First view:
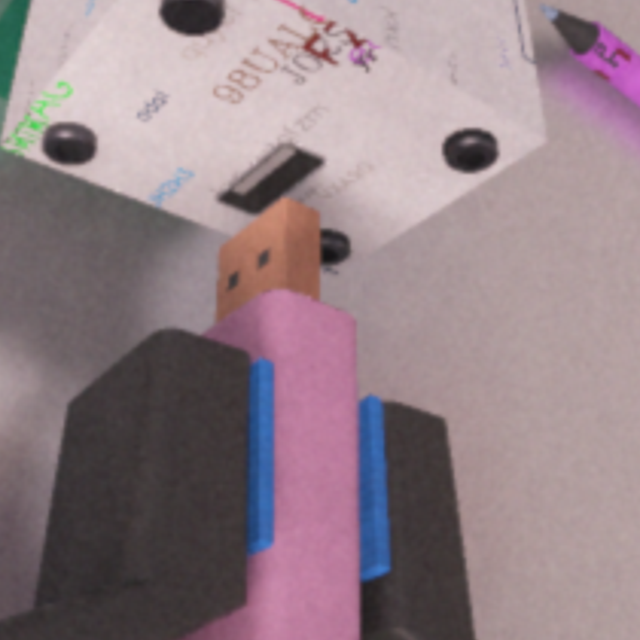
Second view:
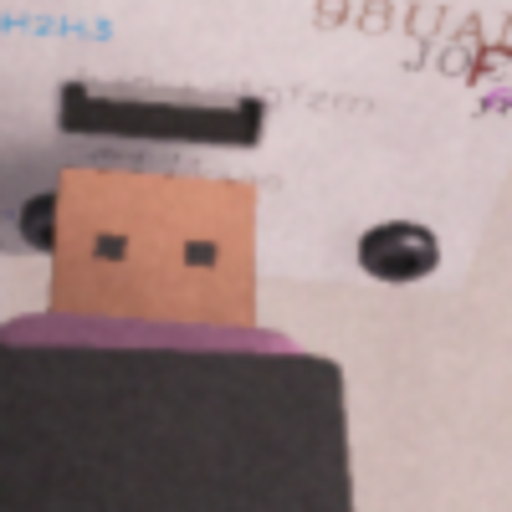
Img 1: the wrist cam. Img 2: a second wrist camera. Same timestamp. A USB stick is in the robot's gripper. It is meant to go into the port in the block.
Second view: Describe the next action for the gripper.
It's lined up and straight, so push it straight in.
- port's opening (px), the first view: (269, 180)
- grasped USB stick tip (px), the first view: (268, 229)
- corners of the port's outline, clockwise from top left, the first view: (215, 199), (285, 141), (326, 161), (255, 215)
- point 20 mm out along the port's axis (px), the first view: (264, 350)
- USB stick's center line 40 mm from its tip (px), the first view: (257, 620)
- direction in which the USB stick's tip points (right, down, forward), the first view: [0.03, -0.91, 0.42]
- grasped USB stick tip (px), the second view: (156, 192)
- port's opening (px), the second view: (161, 114)
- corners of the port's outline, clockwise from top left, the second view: (61, 81), (266, 97), (256, 147), (59, 131)
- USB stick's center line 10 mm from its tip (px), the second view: (149, 332)
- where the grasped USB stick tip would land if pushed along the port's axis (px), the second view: (161, 114)
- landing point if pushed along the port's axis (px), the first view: (269, 180)
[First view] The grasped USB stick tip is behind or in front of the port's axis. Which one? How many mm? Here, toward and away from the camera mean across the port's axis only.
0 mm
